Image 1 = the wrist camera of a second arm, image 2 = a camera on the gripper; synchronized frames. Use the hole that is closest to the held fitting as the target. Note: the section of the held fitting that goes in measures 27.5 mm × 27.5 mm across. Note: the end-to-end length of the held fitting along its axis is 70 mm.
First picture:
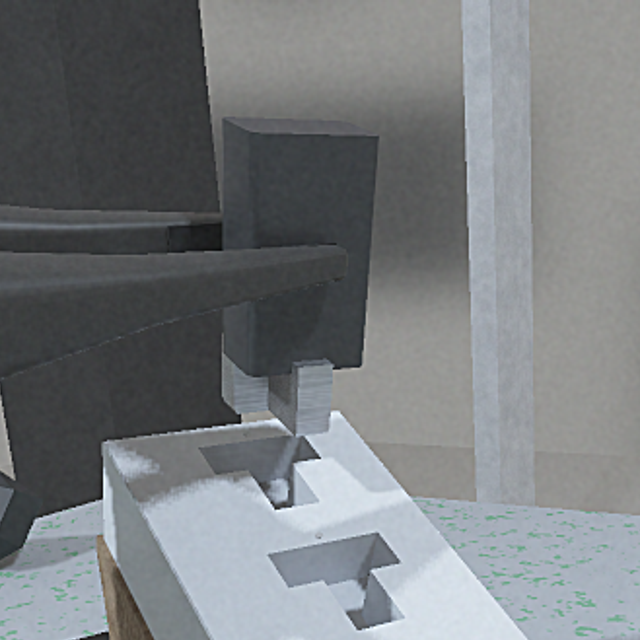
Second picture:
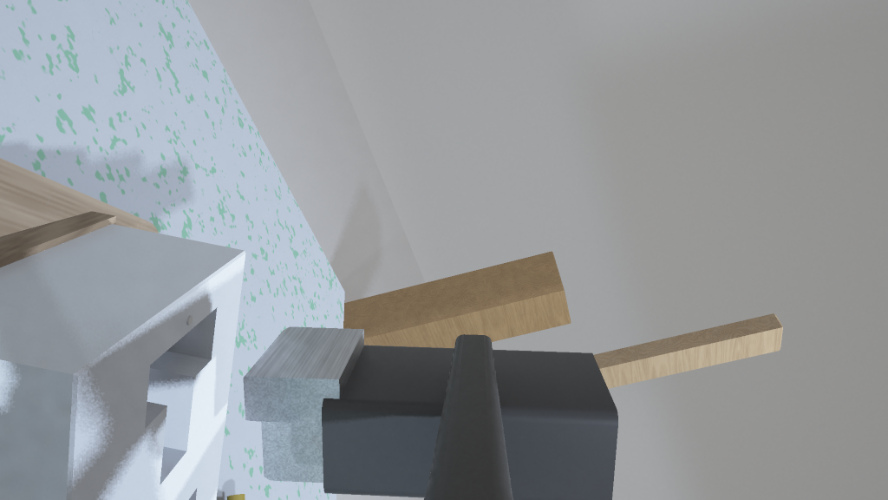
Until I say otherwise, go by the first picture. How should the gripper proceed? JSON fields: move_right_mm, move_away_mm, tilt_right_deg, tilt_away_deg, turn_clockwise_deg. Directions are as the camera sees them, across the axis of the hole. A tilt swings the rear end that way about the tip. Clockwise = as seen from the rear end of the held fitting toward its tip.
{"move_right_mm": -2.5, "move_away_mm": -1.8, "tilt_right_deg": 5, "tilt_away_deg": -9, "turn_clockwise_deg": -1}
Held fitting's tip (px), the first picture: [290, 415]
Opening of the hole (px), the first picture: [274, 472]
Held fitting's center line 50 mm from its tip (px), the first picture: [297, 217]
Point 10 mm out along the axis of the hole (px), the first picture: [277, 441]
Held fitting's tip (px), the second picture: [267, 409]
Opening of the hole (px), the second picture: [180, 402]
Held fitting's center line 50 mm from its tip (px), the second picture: [504, 419]
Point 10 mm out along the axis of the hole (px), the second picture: [227, 411]
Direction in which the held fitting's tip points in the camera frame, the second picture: [-1.00, -0.03, 0.05]
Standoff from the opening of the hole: 17.5 mm
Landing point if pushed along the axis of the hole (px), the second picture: [187, 393]
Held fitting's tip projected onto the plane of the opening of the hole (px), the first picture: [283, 469]
